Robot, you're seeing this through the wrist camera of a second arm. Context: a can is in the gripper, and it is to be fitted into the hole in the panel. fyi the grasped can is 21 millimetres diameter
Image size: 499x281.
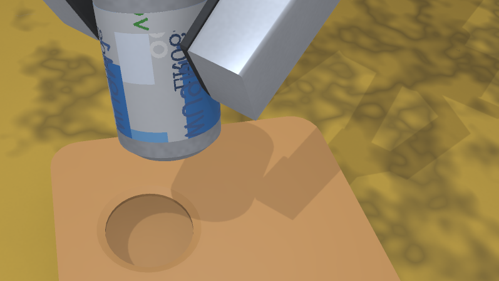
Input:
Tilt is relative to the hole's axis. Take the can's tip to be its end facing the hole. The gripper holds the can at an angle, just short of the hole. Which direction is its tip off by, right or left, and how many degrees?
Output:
Right, 7 degrees

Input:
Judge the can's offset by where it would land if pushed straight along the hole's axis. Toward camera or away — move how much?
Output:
1.1 mm toward the camera.

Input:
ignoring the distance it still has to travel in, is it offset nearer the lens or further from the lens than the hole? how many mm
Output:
further from the lens, 1.1 mm

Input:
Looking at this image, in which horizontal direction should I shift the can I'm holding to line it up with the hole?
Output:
To the left.

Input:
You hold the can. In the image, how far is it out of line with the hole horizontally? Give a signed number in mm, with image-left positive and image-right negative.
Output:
-4.7 mm

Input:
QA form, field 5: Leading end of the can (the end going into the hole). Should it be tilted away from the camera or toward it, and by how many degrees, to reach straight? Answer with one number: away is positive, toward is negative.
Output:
16°

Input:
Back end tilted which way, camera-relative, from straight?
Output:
Away from the camera.
